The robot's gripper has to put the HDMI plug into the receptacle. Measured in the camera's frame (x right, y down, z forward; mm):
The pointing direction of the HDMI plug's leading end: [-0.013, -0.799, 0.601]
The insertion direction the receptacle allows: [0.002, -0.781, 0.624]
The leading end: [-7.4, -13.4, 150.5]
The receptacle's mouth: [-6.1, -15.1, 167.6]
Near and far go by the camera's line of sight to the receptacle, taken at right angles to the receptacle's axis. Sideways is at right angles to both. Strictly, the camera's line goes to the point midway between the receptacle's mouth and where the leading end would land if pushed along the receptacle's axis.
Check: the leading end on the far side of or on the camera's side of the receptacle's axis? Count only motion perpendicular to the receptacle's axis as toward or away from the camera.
camera's side

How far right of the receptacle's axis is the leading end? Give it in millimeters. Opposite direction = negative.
-2

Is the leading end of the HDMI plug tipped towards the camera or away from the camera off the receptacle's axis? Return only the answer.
towards

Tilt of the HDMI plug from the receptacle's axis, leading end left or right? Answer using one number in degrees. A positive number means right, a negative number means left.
-1
